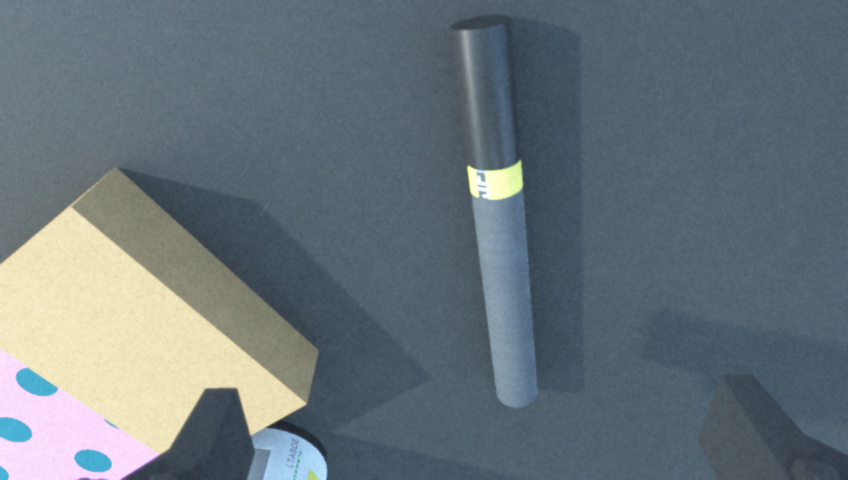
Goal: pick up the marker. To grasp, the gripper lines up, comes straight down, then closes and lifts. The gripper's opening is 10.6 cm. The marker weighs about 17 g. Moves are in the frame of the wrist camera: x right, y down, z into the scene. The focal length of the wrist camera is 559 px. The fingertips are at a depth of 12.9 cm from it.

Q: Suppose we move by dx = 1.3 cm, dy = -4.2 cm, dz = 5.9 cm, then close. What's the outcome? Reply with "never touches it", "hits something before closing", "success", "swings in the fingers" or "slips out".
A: success

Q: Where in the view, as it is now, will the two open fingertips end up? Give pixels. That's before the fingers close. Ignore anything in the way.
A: (341, 240) and (657, 232)

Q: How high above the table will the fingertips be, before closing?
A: 0.5 cm

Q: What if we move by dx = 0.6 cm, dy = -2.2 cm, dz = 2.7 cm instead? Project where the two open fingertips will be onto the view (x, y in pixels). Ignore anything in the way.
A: (297, 312) and (677, 302)
